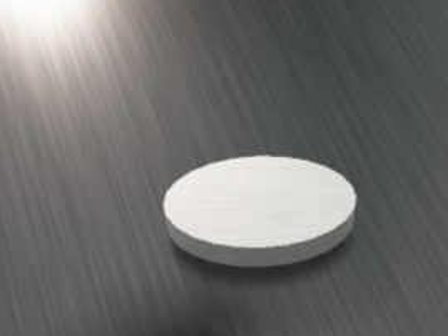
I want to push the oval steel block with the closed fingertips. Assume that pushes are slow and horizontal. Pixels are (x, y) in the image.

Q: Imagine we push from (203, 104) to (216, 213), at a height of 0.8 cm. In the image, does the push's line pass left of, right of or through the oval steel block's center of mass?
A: Left of it

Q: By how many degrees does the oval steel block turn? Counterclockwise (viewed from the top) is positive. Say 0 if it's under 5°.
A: 37
